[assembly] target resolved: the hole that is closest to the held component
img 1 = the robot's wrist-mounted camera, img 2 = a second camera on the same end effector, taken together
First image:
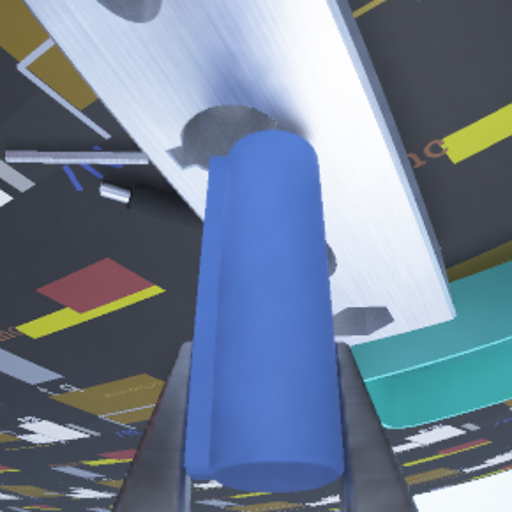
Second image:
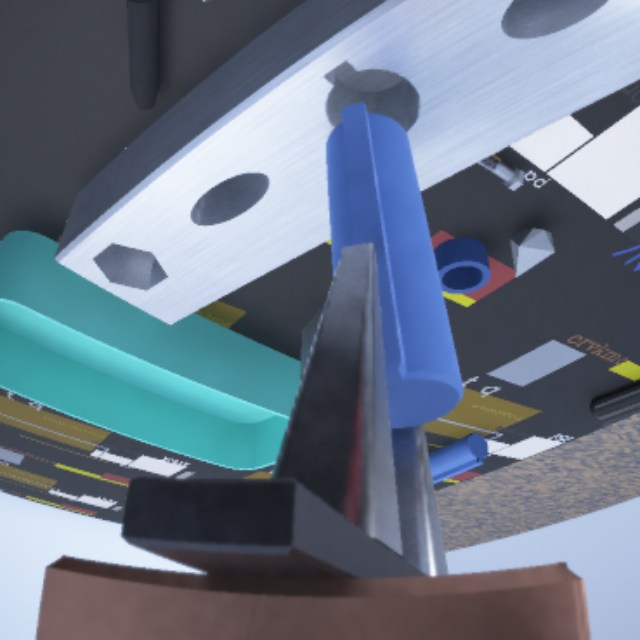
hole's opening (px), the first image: (231, 142)
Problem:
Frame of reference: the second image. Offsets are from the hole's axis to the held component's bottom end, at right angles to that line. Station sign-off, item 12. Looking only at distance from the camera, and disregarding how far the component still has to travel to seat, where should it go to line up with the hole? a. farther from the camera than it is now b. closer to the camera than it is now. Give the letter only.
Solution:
b
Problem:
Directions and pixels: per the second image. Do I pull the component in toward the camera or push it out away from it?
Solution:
Pull it in toward the camera, 10.0 mm.
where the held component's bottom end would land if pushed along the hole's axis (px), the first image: (271, 152)
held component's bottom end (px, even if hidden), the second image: (367, 145)
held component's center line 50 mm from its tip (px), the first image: (274, 356)
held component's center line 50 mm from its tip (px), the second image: (389, 302)
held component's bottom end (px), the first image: (272, 162)
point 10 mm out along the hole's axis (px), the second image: (373, 134)
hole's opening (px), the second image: (373, 108)
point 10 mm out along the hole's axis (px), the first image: (231, 175)
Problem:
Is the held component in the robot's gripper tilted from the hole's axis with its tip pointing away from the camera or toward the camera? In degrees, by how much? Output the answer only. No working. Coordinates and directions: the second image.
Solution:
away, 3°
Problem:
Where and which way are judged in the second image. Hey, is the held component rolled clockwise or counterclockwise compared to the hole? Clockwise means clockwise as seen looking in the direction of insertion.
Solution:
clockwise
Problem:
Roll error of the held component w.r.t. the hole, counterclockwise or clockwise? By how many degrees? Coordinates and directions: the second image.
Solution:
clockwise, 23°
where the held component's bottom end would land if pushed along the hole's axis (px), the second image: (367, 138)
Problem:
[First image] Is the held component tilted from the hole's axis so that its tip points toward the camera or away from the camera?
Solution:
away
